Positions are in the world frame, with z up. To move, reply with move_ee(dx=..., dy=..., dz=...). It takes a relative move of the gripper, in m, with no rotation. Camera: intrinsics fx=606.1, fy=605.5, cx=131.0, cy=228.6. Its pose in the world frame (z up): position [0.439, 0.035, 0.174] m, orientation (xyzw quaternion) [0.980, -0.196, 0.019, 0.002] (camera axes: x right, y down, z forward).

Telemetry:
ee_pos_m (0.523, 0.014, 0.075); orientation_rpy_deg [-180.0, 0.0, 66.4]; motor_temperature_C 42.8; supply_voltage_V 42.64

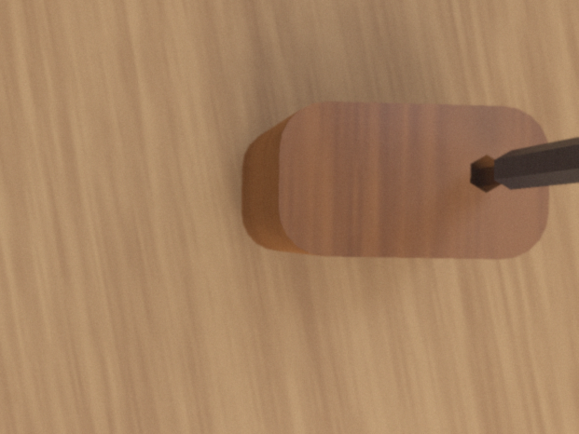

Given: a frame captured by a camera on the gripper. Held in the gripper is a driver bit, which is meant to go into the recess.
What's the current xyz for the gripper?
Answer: (0.523, 0.014, 0.075)

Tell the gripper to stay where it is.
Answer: move_ee(dx=0.000, dy=0.000, dz=0.000)
